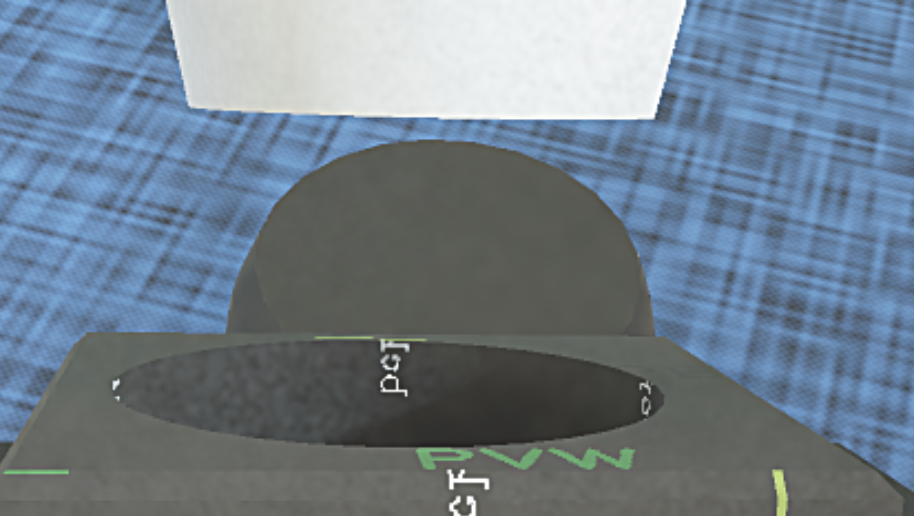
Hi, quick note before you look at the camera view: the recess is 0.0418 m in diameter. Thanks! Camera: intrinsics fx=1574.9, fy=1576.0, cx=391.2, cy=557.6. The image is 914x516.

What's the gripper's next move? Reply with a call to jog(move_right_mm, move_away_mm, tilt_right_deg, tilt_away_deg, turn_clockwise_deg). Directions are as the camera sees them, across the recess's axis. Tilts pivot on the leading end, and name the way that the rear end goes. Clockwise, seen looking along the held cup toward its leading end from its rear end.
jog(-2.0, 1.3, 0, 0, 0)
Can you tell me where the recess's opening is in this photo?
[388, 385]
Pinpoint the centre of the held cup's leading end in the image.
[421, 111]
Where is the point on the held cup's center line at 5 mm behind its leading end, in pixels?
[423, 37]
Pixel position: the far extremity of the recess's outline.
[391, 340]
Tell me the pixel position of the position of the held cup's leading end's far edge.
[419, 106]
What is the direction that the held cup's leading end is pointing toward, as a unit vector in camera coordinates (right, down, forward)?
[-0.02, 0.96, 0.30]
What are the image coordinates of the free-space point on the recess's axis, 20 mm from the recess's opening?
[394, 113]
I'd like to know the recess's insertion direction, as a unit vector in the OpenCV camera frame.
[-0.02, 0.96, 0.30]
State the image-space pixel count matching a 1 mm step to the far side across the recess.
2.5
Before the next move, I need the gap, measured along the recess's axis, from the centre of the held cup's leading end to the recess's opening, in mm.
20.2
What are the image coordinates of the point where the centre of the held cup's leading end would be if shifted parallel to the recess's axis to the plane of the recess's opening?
[414, 388]
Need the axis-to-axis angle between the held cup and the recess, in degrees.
0.0
